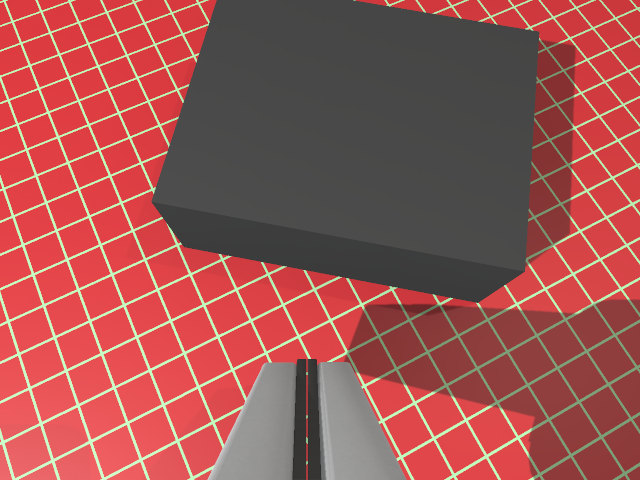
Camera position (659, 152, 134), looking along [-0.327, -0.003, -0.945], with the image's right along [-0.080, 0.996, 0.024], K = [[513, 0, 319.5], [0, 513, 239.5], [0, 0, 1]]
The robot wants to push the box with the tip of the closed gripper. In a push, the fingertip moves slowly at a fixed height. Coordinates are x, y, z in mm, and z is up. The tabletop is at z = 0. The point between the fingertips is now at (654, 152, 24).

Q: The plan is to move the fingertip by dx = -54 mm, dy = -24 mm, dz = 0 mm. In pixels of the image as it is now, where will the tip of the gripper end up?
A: (227, 146)

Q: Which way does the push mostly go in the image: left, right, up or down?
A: up

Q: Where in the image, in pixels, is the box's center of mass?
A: (353, 144)

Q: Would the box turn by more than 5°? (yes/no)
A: yes
